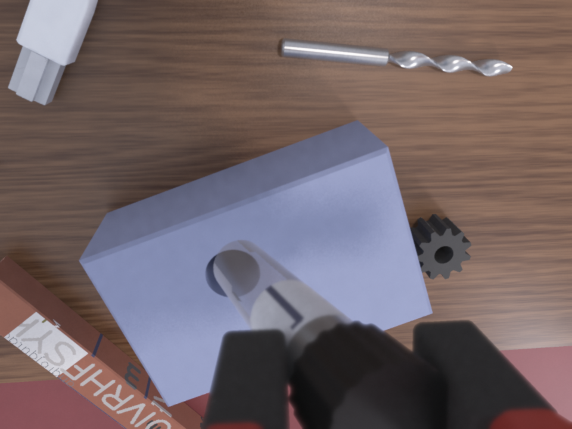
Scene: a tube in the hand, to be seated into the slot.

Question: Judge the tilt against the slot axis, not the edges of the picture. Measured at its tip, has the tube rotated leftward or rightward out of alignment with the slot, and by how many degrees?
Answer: Leftward, 13°
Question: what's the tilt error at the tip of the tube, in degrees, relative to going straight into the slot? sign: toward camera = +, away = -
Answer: -13°
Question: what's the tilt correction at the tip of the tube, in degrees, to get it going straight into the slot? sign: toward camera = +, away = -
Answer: +13°
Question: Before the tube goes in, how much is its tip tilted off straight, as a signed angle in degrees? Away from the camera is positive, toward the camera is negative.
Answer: +13°
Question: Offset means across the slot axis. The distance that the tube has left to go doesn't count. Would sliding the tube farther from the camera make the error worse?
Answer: No
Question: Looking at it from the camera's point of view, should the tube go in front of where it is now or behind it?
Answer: behind
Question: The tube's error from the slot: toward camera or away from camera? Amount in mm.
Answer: Toward camera, 13.9 mm.
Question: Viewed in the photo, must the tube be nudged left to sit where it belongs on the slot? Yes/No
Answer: Yes
